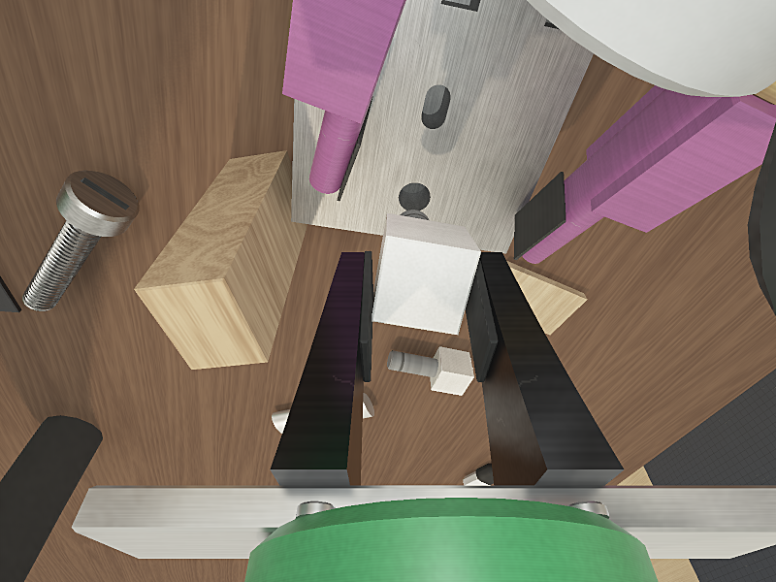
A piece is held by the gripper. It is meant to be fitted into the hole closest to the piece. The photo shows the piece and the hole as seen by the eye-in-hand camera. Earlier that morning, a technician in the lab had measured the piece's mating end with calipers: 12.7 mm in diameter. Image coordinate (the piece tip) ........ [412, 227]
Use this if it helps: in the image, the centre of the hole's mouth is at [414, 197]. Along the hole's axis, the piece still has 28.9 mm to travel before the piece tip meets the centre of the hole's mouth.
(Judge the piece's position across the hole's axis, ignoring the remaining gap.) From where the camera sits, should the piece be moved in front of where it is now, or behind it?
behind
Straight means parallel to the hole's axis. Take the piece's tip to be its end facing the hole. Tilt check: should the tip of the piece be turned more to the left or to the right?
right
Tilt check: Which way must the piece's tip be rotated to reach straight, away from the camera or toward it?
The tip must be rotated 17° toward the camera.
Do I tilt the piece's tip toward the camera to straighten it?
Yes.
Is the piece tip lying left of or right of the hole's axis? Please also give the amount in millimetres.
1.7 mm left
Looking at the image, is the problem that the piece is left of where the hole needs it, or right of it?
It's left of it.
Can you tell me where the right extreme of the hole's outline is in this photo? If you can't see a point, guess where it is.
[430, 195]
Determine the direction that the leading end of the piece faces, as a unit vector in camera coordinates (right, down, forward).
[0.01, -0.39, 0.92]
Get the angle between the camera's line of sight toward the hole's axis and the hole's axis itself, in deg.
28
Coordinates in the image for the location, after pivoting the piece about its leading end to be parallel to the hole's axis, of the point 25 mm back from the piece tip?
[416, 270]
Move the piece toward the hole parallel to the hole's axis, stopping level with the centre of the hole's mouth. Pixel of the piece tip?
[409, 189]
